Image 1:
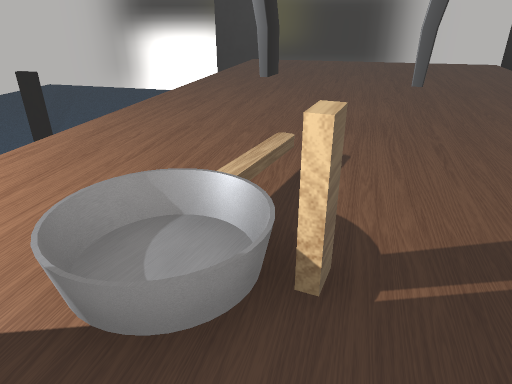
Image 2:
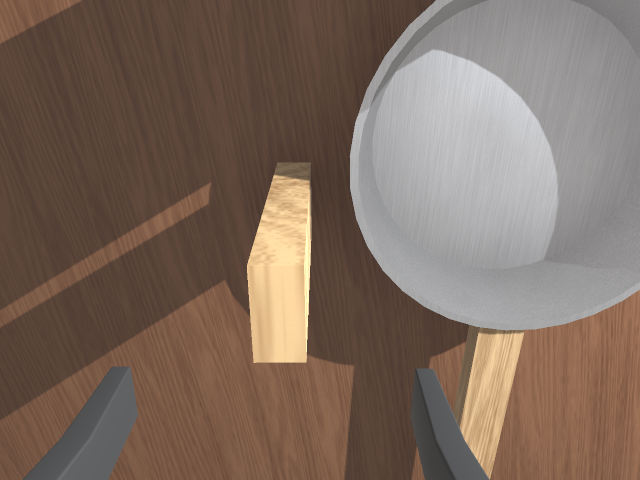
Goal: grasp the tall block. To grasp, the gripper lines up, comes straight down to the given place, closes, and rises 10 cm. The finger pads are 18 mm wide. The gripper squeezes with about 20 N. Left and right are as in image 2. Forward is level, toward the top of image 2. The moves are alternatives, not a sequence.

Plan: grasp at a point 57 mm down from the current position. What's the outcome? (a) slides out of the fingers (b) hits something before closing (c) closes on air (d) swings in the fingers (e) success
e

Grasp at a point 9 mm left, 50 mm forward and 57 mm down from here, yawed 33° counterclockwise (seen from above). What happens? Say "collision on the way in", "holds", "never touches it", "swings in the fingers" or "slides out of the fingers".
never touches it

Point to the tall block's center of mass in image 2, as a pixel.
(288, 239)
